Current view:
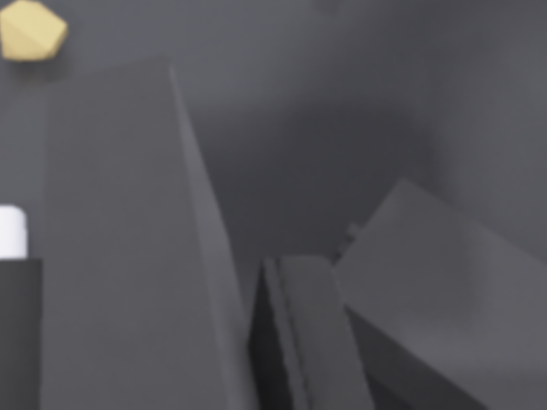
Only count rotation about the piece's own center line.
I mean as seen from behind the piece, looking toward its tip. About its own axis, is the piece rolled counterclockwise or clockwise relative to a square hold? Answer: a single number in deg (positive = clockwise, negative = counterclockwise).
-18
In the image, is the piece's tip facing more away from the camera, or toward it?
Away
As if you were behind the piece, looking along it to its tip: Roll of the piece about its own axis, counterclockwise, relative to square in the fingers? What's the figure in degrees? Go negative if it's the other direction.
+18
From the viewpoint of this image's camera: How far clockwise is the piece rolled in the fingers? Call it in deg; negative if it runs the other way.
-18
